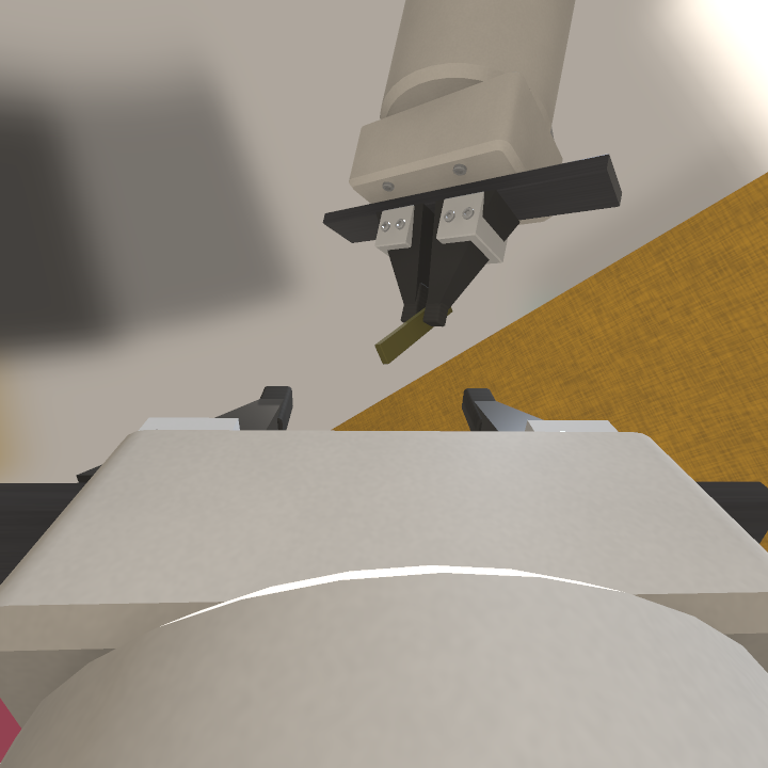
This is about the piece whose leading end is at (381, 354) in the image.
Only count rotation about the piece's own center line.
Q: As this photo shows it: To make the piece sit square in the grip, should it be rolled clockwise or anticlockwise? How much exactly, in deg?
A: clockwise, 11°
